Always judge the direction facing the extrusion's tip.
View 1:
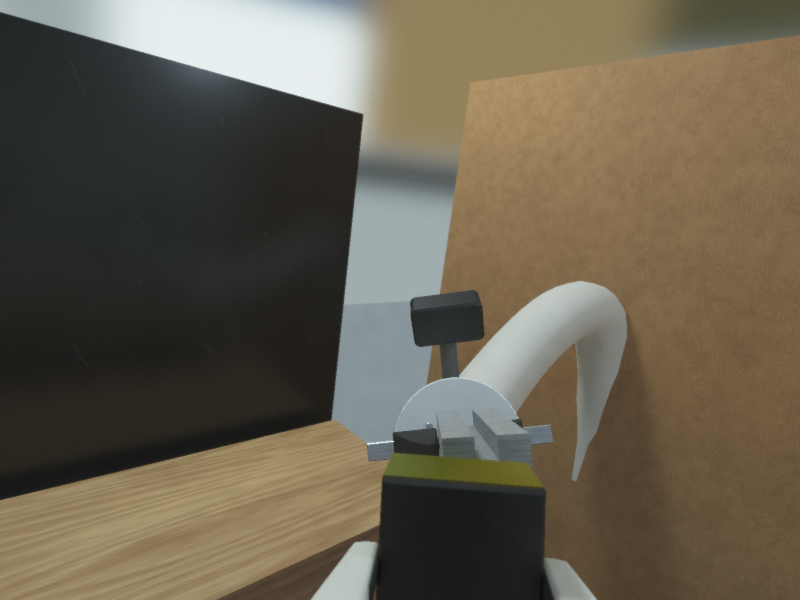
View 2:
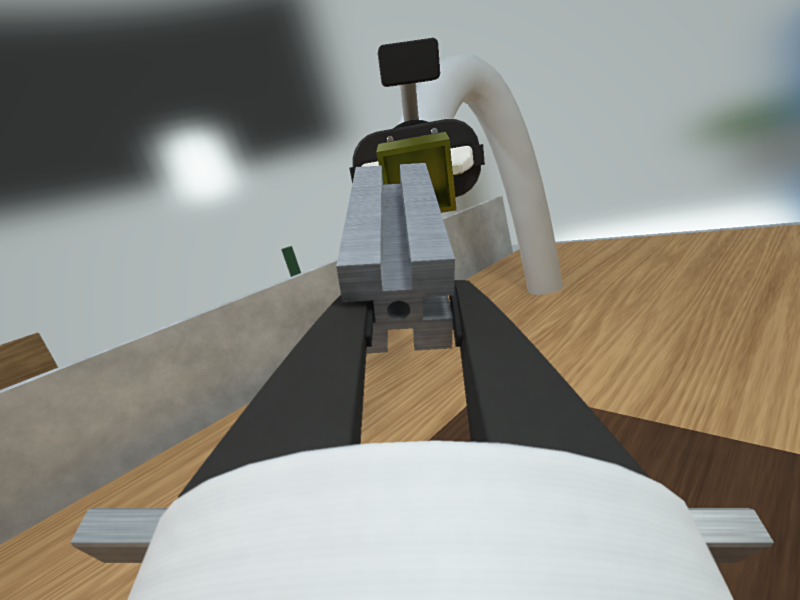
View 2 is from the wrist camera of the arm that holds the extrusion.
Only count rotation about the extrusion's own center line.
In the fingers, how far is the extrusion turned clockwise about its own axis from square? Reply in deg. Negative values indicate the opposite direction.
2.8
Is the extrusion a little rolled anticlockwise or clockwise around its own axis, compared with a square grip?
Clockwise
